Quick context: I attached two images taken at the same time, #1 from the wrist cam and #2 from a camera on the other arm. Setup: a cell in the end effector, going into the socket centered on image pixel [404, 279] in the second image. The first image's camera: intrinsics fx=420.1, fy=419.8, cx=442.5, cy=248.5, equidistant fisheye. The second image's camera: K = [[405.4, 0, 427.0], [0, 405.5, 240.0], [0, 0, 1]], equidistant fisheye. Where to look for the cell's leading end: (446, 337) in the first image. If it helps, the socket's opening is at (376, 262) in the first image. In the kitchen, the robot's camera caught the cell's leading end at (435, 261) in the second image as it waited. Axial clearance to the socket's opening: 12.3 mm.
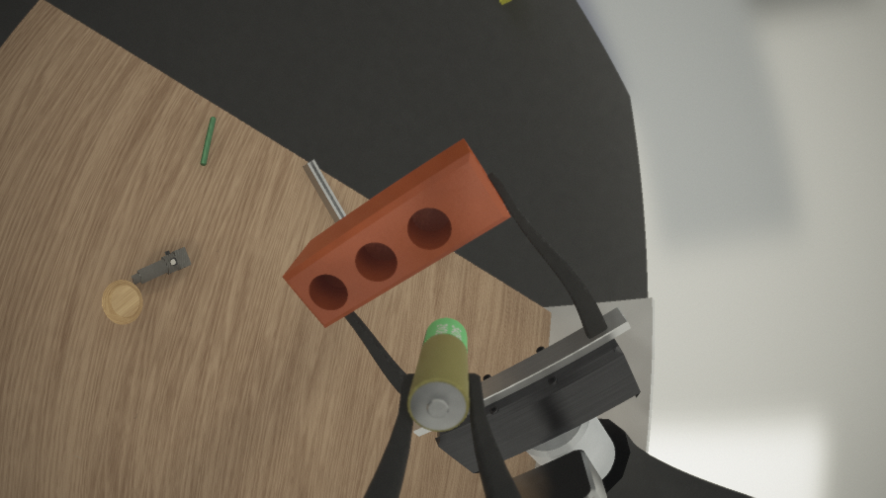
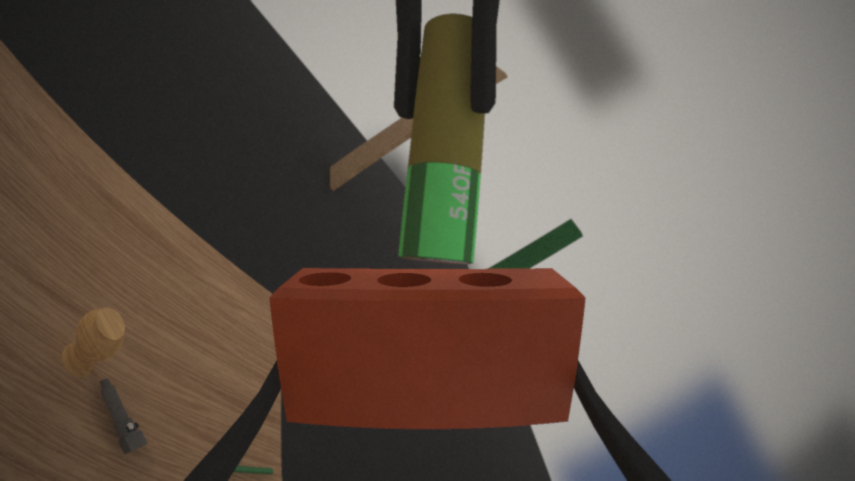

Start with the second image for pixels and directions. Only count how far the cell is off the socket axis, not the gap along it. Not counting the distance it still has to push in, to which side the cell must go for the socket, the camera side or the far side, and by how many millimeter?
To the far side, 32.3 mm.
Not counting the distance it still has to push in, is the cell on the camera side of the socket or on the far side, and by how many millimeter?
On the camera side, 32.3 mm.
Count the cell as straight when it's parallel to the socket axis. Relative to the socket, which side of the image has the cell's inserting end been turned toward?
Left
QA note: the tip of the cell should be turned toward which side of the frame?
Right
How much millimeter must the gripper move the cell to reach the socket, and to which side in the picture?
7.1 mm to the left
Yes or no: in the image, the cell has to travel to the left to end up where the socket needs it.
Yes
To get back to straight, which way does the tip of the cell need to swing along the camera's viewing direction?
Away from the camera
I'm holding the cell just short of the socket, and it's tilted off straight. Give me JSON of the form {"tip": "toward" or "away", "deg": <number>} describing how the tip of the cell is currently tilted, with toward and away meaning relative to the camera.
{"tip": "toward", "deg": 14}
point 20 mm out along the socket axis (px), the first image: (367, 288)
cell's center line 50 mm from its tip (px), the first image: (437, 406)
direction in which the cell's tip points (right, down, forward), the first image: [0.04, -0.12, 0.99]
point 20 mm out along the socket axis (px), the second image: (403, 206)
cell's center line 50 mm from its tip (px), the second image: (456, 31)
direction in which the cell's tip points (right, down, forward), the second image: [-0.10, 0.99, -0.07]
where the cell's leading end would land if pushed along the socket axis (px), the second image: (435, 322)
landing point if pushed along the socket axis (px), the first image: (445, 318)
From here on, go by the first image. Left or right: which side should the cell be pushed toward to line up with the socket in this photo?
left
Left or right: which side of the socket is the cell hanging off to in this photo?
right
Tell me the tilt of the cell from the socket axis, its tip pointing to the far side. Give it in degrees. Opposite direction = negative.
14
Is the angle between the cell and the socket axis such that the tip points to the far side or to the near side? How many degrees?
far side, 14°
